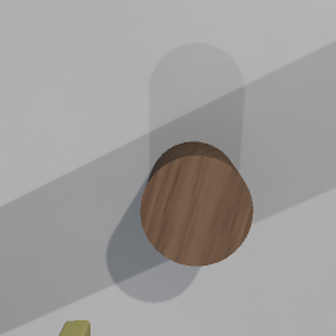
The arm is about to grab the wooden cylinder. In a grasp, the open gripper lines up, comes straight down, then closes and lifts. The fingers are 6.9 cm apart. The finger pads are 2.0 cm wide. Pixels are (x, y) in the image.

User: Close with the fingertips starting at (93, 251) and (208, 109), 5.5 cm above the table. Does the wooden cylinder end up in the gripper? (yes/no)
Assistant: no
